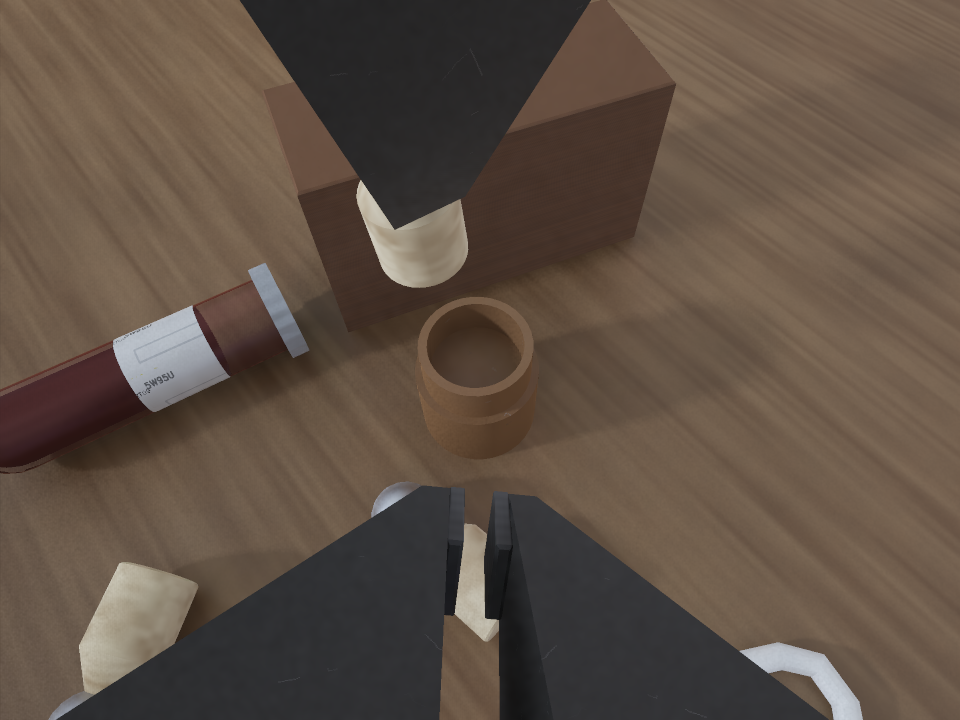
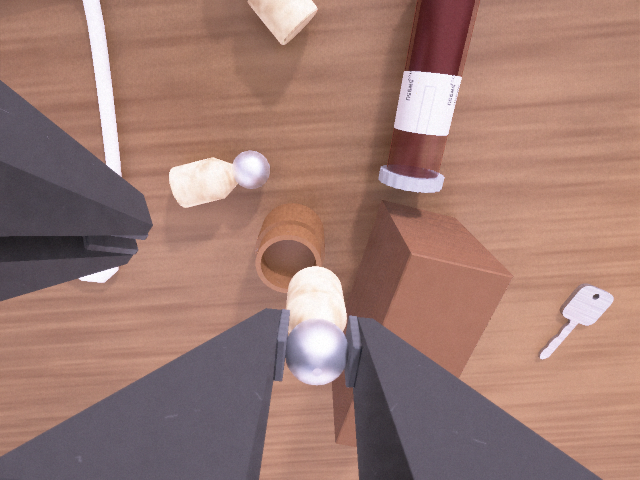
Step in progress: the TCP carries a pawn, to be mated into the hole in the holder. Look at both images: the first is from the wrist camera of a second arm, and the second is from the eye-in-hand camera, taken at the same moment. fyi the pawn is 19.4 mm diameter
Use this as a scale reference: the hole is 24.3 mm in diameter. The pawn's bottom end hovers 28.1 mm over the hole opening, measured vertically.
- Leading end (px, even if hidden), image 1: [423, 251]
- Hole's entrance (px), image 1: [475, 344]
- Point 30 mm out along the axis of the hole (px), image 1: [471, 270]
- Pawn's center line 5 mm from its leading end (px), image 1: [419, 236]
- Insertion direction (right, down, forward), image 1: [0.02, 0.49, 0.87]
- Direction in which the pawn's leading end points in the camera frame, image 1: [0.09, 0.46, 0.88]
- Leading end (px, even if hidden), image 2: [314, 290]
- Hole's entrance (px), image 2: [288, 265]
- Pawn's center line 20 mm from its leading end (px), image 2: [315, 320]
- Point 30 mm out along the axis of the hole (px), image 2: [283, 304]
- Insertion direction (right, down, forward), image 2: [-0.01, -0.41, 0.91]
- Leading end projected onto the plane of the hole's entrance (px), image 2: [314, 255]
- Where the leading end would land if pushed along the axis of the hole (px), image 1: [434, 322]

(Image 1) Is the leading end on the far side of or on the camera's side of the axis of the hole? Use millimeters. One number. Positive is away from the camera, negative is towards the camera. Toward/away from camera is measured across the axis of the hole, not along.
7.8

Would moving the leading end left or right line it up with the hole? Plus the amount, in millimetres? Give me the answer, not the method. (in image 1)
9.5 mm right

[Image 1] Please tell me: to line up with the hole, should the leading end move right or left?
Right

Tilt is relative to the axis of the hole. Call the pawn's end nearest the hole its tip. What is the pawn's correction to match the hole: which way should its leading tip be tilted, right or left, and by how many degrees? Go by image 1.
Left, 4 degrees

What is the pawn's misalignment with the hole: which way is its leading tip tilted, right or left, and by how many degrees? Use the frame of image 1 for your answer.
Right, 4 degrees
